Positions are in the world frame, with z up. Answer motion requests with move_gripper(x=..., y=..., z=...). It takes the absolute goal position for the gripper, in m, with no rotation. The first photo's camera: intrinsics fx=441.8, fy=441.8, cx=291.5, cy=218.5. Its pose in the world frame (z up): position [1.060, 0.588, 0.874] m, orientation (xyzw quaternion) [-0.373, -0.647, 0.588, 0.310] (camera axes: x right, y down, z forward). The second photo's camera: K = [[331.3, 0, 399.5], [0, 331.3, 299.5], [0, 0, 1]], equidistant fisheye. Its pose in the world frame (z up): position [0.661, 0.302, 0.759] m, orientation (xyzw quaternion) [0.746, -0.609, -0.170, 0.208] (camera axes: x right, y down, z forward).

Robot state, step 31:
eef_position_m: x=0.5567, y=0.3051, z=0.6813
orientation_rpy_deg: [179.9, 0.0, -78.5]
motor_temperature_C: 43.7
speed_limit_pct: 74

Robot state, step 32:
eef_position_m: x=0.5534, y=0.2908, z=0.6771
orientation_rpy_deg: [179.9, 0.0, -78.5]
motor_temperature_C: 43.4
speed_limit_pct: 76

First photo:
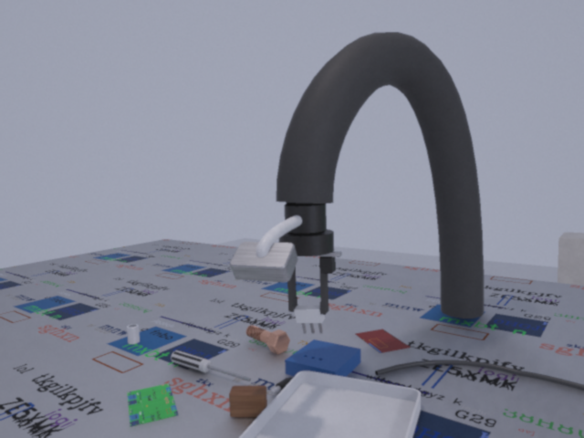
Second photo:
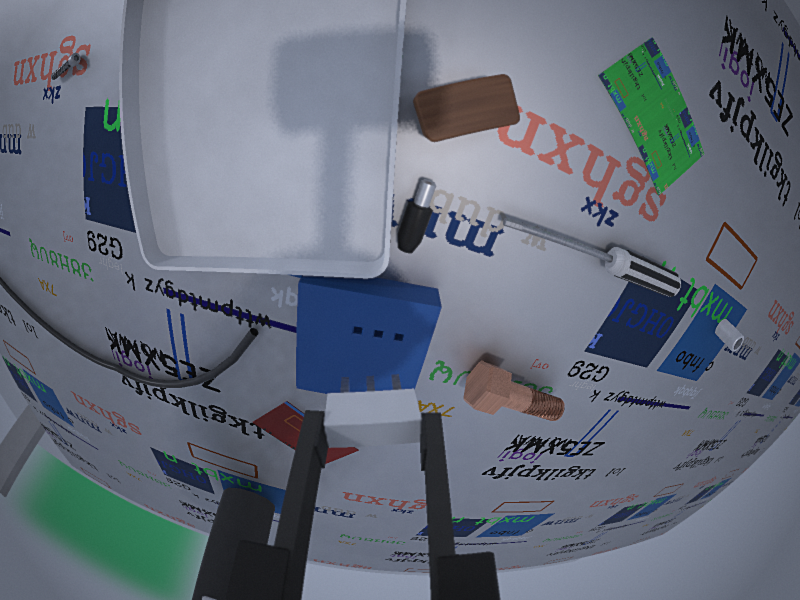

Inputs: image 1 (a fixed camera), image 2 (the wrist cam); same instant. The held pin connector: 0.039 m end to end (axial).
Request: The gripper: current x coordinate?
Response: 0.5534 m
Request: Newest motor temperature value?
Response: 43.4 C
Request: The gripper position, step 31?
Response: x=0.5567, y=0.3051, z=0.6813
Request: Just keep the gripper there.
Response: move_gripper(x=0.5534, y=0.2908, z=0.6771)
